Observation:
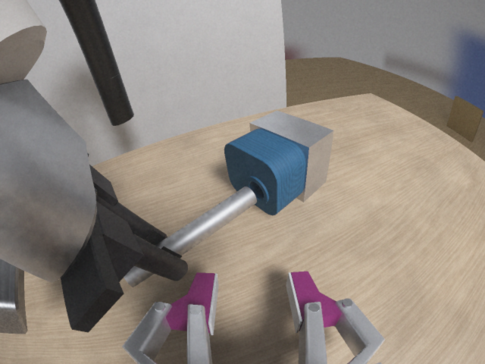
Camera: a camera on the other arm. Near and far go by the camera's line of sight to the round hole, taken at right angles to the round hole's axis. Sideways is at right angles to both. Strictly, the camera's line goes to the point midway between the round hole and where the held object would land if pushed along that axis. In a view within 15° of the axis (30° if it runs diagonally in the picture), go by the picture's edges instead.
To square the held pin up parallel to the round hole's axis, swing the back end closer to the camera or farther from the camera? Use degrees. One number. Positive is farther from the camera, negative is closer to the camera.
0
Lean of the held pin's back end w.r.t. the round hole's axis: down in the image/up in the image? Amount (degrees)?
0°
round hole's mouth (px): [256, 191]
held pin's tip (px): [249, 195]
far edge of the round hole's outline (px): [252, 193]
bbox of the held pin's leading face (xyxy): [243, 186, 256, 203]
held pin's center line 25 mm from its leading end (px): [219, 216]
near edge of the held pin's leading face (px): [253, 192]
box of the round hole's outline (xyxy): [249, 182, 263, 199]
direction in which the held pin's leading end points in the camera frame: [0.75, -0.48, 0.44]
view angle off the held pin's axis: 64°
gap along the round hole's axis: 5.6 mm
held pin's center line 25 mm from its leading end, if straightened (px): [219, 216]
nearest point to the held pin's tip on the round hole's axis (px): [249, 195]
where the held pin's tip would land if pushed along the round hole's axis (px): [256, 190]
